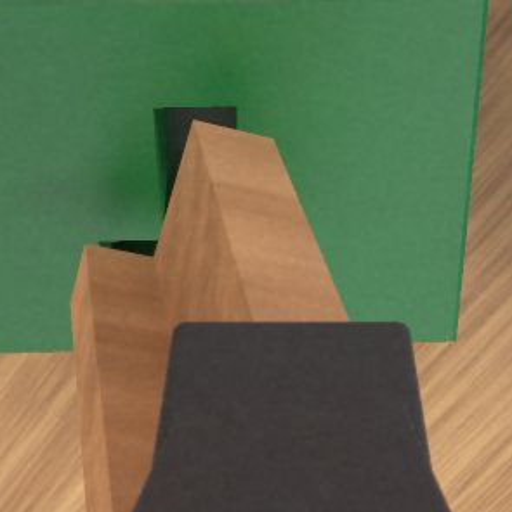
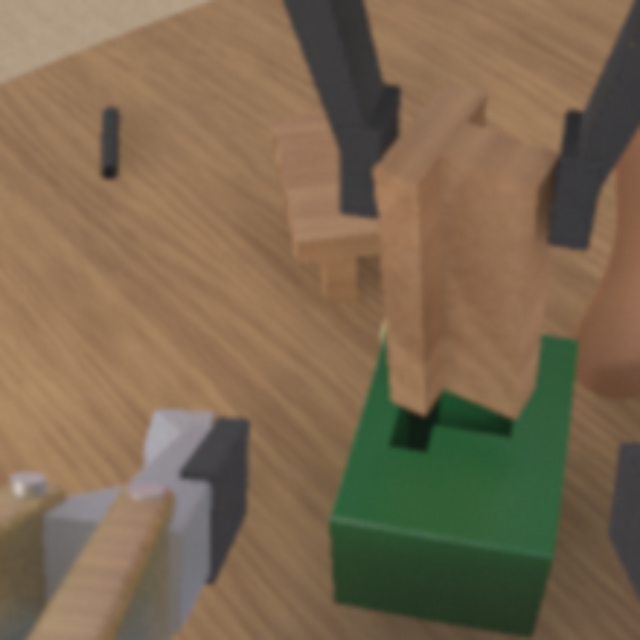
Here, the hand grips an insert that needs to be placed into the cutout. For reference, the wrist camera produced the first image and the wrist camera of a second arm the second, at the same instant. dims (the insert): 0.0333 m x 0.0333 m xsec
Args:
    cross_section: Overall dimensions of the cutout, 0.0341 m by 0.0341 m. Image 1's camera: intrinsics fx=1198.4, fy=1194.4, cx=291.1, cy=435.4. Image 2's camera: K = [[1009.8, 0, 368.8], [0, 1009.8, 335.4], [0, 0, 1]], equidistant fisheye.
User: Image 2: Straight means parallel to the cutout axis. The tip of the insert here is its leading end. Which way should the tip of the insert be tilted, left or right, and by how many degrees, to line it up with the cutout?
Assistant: Left, 2 degrees
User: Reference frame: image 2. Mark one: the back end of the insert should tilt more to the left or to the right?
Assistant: right
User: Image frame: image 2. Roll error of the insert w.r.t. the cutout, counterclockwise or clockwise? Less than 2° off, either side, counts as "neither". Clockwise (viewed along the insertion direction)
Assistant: clockwise
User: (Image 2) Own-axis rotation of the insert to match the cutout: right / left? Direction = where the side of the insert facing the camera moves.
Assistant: right
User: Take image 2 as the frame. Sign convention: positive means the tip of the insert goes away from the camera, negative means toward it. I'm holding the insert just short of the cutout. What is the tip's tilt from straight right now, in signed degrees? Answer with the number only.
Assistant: 7
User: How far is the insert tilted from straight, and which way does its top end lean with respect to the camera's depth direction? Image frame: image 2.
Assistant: 7 degrees, top end toward the camera
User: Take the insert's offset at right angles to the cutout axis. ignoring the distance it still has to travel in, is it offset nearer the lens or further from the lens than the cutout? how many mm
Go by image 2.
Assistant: nearer the lens, 1.0 mm
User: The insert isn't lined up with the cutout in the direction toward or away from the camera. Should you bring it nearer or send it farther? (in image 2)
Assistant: Farther
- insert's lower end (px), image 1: (202, 230)
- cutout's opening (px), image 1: (199, 207)
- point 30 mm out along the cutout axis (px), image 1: (197, 298)
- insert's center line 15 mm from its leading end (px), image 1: (215, 279)
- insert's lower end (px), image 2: (472, 380)
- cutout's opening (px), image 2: (456, 411)
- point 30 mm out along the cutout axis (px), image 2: (463, 340)
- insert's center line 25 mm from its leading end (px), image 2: (473, 325)
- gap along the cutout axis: 15.5 mm
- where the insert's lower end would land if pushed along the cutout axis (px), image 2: (468, 415)
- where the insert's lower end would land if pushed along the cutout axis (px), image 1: (203, 187)
